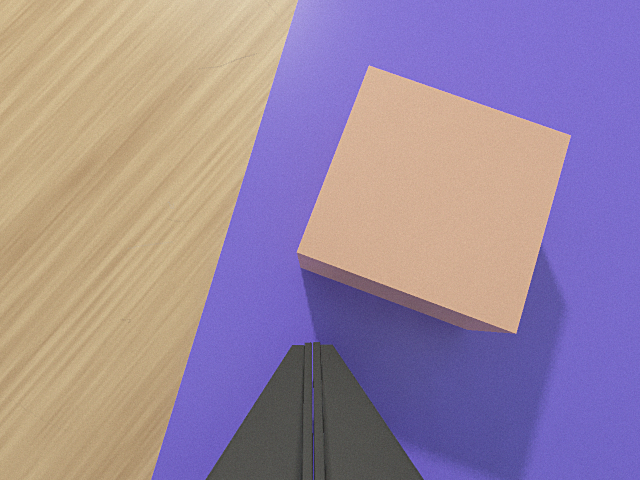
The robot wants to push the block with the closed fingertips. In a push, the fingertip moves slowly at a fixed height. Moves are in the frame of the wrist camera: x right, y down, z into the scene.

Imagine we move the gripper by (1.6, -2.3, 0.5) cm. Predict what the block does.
It slides along with almost no turn.

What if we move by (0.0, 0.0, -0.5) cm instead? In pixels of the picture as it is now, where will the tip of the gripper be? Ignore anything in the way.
(312, 383)

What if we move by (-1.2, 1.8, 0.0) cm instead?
(257, 460)

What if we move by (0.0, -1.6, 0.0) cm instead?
(312, 298)

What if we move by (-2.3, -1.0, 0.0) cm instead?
(202, 329)

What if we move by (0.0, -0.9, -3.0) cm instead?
(308, 381)
